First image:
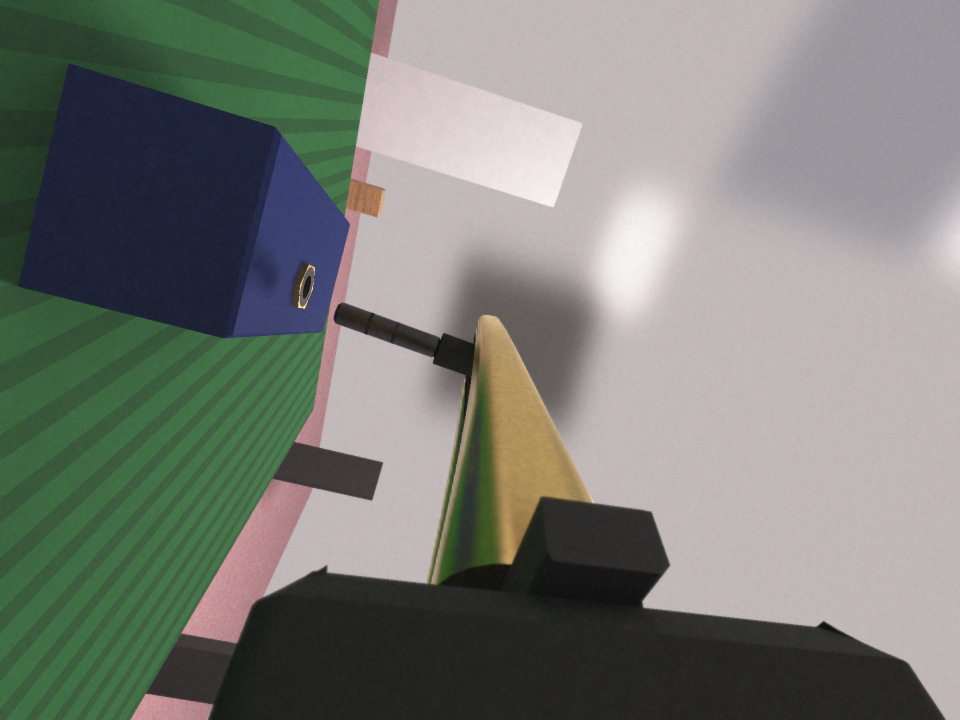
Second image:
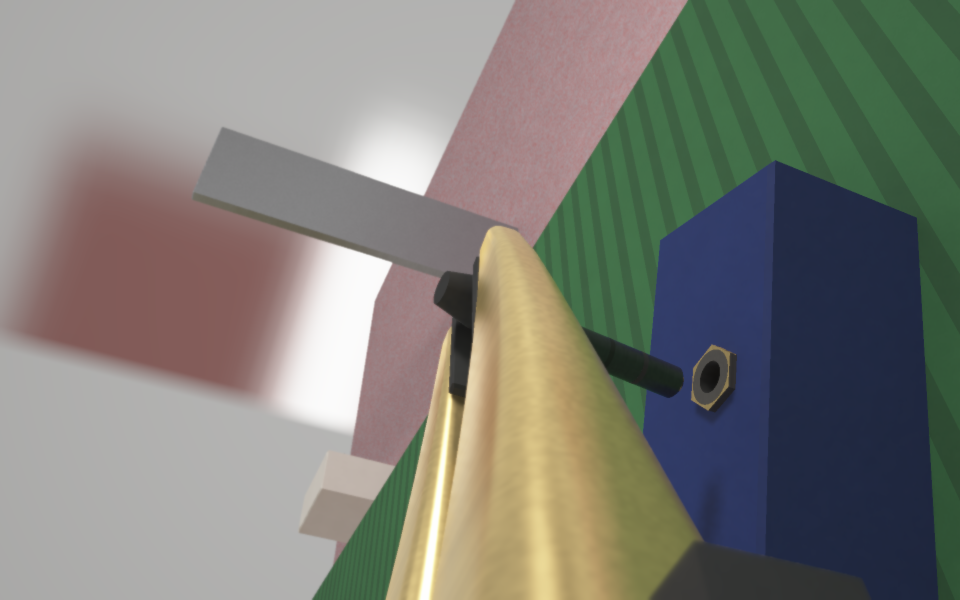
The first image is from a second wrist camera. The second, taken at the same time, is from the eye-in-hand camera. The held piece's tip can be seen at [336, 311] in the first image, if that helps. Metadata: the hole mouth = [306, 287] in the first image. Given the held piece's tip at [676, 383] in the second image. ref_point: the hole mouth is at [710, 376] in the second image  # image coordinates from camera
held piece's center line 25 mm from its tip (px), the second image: [566, 338]
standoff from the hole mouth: 10.5 mm
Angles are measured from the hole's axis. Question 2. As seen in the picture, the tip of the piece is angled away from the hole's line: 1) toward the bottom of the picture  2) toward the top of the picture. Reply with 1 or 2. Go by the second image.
1
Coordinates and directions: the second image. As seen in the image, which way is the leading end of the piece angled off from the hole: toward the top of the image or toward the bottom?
bottom
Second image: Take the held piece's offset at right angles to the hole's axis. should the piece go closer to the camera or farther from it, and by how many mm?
farther from the camera, 6.3 mm
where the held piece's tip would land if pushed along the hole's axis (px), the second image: [722, 397]
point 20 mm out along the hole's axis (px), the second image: [623, 350]
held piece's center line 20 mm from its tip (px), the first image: [405, 336]
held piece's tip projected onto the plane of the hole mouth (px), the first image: [297, 301]
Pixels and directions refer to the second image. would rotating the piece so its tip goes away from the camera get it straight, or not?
no
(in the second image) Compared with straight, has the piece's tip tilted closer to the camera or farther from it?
Farther from the camera.
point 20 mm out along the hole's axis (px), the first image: [376, 305]
